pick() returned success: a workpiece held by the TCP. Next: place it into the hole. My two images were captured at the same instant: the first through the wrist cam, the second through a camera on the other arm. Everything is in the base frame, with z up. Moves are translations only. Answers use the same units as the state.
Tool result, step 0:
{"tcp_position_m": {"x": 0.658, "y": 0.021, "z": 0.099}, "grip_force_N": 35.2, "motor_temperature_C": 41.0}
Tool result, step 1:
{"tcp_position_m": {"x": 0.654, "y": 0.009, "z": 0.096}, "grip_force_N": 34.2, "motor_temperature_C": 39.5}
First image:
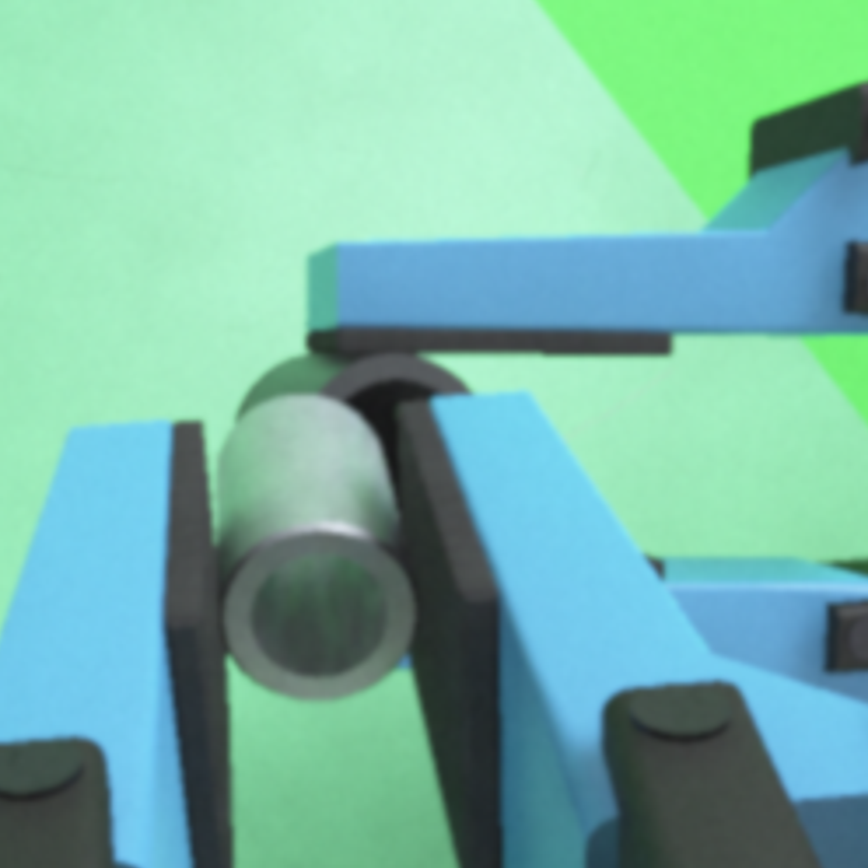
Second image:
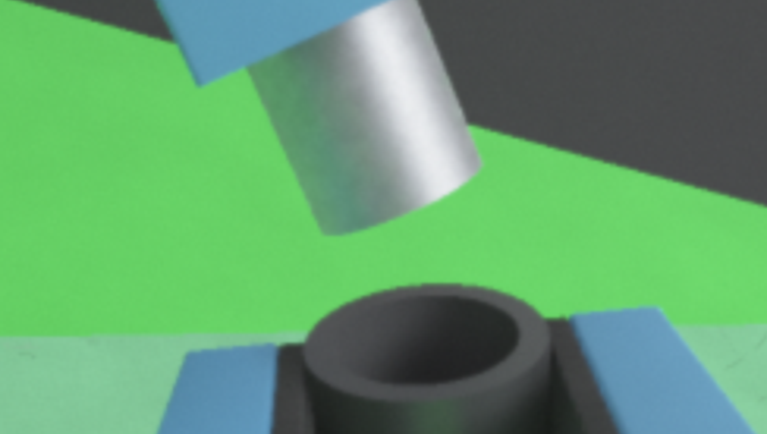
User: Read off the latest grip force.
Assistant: 34.2 N

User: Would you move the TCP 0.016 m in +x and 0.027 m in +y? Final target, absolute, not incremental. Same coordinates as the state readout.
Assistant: {"x": 0.670, "y": 0.036, "z": 0.096}
